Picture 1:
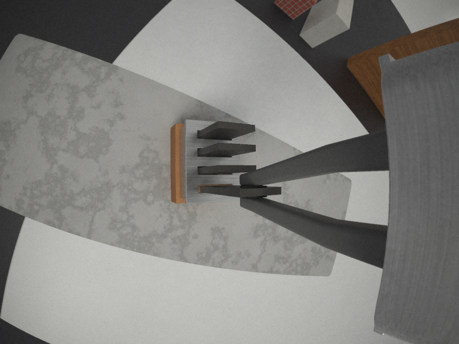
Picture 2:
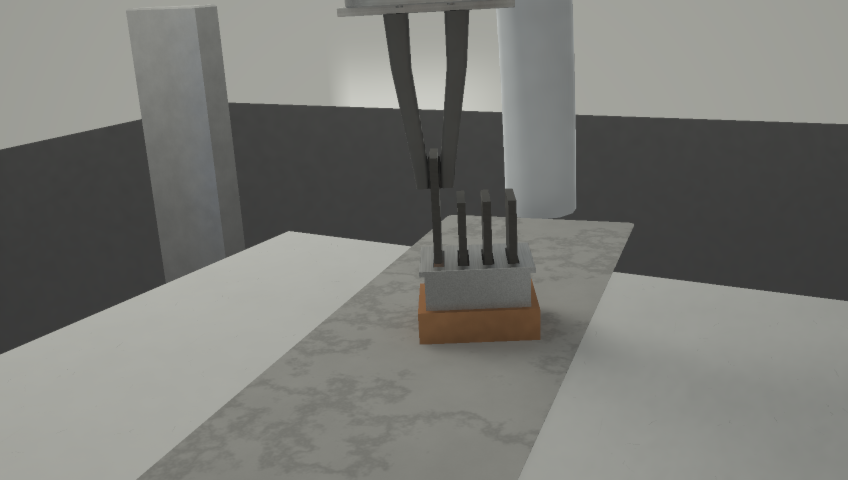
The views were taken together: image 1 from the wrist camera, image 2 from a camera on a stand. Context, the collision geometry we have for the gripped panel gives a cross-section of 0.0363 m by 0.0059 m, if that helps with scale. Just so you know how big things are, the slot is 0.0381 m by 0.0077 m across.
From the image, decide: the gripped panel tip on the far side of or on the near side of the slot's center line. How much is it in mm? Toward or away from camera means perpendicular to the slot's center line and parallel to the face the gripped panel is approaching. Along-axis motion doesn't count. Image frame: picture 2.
near side, 0.3 mm
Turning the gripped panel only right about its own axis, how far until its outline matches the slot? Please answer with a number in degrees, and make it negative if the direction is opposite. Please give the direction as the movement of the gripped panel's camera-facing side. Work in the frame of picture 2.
0
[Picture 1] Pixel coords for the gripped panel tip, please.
[217, 188]
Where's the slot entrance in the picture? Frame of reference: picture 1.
[215, 188]
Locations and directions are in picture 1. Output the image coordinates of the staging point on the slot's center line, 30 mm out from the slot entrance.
[229, 189]
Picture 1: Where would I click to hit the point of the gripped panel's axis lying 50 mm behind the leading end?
[242, 190]
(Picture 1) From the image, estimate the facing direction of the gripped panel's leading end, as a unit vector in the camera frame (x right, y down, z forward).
[-0.46, 0.03, 0.89]
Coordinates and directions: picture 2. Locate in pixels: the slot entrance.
[438, 258]
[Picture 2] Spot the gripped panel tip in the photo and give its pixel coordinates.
[438, 256]
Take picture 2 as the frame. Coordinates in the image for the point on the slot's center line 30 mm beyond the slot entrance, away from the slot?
[437, 219]
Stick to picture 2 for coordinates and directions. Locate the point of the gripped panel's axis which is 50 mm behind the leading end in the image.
[435, 190]
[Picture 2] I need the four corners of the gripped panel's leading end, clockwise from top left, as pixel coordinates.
[434, 248], [442, 248], [442, 263], [434, 264]
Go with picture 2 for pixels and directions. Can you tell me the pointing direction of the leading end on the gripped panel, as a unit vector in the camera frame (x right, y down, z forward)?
[0.05, 0.96, 0.29]
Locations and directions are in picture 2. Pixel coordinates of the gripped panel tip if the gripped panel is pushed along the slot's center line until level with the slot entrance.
[438, 258]
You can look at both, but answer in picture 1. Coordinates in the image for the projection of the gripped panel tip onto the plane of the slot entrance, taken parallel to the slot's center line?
[216, 188]
